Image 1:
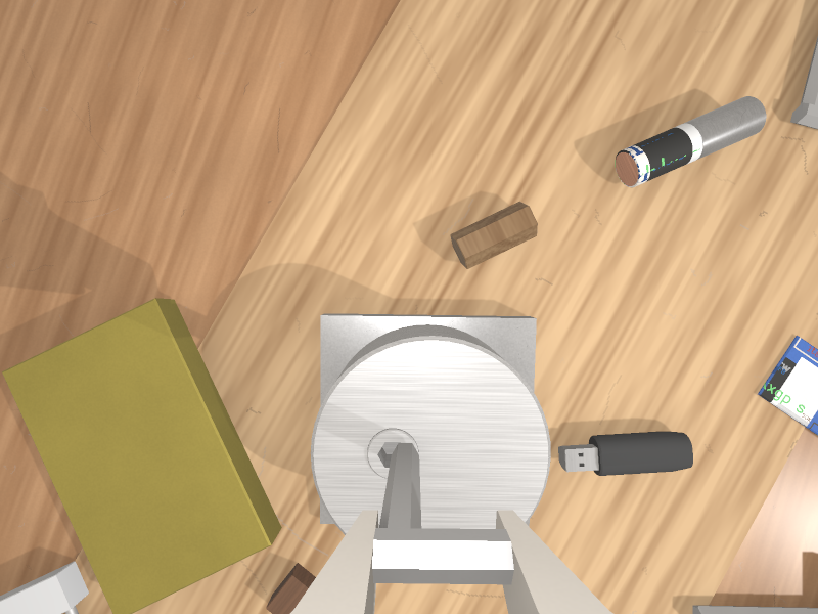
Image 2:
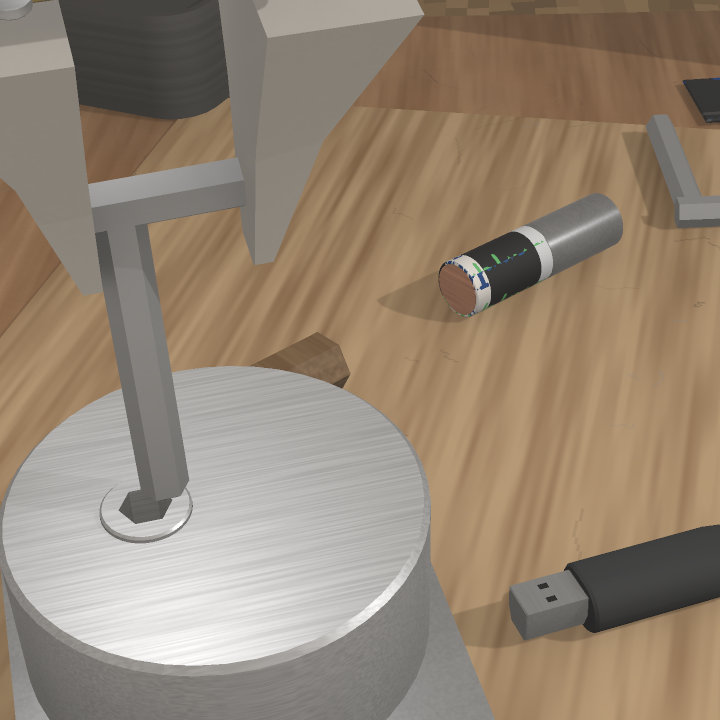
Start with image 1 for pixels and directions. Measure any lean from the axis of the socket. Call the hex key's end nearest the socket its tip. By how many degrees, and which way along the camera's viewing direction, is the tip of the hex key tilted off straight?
5° away from the camera
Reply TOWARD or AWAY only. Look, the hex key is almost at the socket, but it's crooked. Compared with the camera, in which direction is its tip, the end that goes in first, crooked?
AWAY
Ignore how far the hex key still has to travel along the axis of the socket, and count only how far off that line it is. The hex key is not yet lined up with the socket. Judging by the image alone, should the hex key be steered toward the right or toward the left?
Toward the left
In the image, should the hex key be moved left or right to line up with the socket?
Left
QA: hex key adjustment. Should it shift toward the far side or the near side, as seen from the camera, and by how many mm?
Far side, 1.1 mm
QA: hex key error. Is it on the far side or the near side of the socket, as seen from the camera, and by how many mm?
Near side, 1.1 mm
